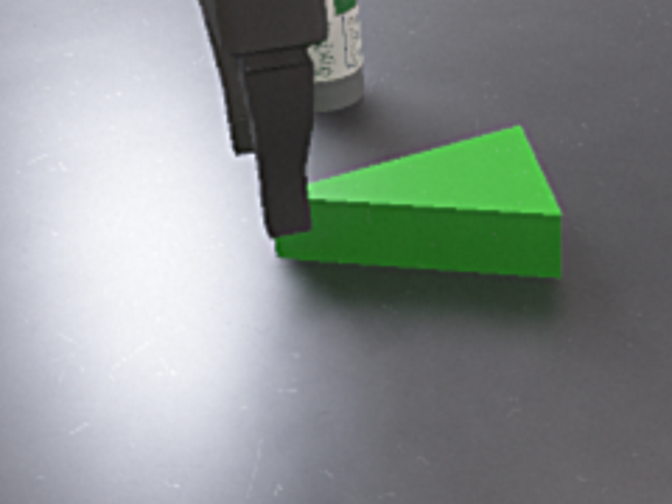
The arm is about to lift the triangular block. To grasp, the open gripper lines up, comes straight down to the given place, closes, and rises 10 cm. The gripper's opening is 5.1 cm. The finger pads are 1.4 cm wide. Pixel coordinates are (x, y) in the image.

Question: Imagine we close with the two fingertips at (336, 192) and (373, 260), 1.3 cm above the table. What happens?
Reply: It's held firmly, and lifts cleanly.
